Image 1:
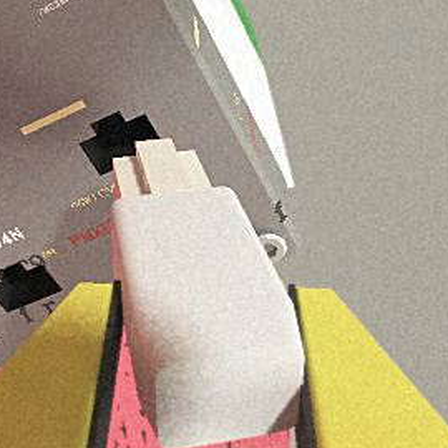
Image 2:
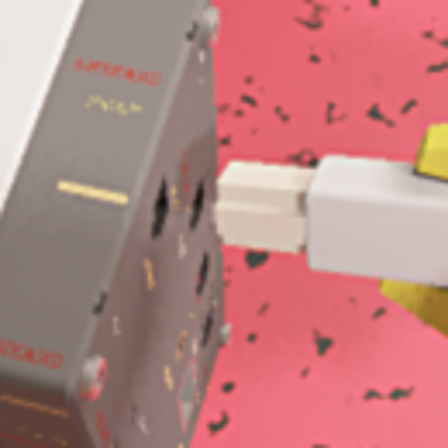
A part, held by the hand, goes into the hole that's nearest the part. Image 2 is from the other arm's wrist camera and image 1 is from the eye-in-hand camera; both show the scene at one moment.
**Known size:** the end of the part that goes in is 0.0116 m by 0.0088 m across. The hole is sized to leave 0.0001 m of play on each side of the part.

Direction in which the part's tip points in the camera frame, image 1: [-0.19, -0.42, 0.89]
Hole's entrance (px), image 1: (122, 145)
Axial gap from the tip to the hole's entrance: 11.3 mm
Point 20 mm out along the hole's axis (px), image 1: (113, 224)
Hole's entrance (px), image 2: (161, 208)
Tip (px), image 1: (154, 173)

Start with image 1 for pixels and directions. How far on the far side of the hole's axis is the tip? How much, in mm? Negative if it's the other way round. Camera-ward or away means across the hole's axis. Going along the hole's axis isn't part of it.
-2.6

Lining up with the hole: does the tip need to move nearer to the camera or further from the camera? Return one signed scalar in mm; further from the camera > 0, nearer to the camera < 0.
2.6

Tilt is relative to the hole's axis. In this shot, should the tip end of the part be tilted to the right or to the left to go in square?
It should be tilted to the right.

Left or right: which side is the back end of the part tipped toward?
Right

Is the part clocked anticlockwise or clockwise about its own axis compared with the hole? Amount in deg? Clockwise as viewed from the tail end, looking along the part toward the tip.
Clockwise, 26°

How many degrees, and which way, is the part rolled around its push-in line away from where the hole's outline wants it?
26° clockwise.

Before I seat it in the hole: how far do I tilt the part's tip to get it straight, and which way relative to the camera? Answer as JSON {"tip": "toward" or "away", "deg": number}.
{"tip": "toward", "deg": 6}

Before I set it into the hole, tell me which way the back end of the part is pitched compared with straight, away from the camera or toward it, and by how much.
Toward the camera by 6°
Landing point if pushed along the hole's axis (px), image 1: (155, 133)
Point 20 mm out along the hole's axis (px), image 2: (276, 233)
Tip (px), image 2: (226, 202)
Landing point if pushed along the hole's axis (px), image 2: (160, 188)

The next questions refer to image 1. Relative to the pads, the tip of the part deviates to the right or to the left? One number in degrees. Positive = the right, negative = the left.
-13

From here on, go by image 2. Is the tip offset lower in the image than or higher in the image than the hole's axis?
Higher

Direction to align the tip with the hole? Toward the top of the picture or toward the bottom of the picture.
Down

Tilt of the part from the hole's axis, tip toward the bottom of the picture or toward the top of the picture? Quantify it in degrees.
Down, 6°

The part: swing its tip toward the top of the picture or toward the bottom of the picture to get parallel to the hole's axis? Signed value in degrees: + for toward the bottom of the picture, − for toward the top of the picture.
-6
